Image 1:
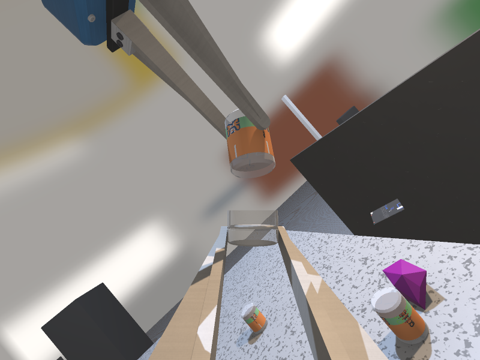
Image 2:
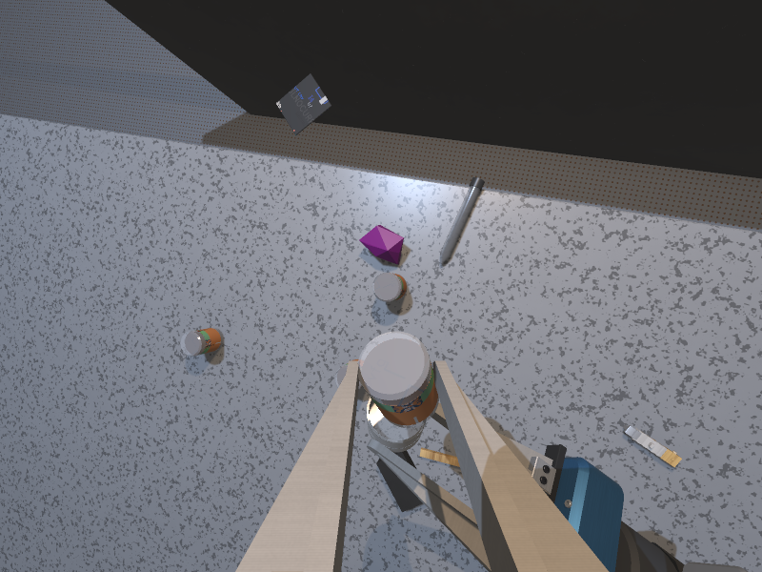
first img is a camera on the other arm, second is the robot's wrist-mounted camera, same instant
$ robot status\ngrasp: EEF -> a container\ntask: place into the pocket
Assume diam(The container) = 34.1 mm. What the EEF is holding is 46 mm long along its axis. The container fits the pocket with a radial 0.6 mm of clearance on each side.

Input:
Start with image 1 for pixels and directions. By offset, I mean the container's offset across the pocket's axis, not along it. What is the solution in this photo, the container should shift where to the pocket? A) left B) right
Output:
A

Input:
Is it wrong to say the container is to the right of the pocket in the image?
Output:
No

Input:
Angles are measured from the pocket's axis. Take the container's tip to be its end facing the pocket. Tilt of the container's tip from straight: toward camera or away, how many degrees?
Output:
Toward, 11°

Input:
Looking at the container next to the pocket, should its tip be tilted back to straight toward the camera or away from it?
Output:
Its tip should be tilted back away from the camera.

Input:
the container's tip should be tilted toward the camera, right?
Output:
no

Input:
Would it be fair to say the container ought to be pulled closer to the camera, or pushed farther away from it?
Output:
pushed

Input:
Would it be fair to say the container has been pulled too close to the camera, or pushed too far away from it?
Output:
pulled

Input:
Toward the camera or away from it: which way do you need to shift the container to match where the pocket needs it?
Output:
Away

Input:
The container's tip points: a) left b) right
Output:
b

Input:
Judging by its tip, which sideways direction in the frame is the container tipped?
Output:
Right

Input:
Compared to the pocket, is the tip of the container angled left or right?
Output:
Right.
